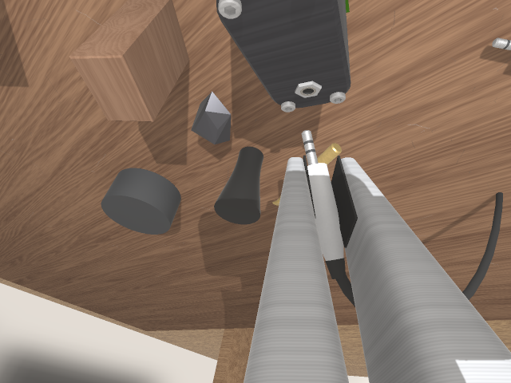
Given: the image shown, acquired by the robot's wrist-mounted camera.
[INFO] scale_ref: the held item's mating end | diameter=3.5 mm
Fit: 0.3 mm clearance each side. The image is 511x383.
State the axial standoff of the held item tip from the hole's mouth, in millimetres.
15.9 mm
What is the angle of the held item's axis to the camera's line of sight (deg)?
68 deg
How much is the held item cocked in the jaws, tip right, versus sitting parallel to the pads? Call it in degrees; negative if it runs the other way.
-10
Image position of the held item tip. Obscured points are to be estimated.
(305, 131)
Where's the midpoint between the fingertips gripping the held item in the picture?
(318, 171)
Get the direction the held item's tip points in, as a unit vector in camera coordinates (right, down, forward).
[-0.17, -0.96, 0.22]
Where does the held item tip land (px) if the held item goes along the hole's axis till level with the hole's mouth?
(304, 92)
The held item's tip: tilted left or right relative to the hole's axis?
Left
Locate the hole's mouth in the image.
(308, 91)
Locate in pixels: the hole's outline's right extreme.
(313, 90)
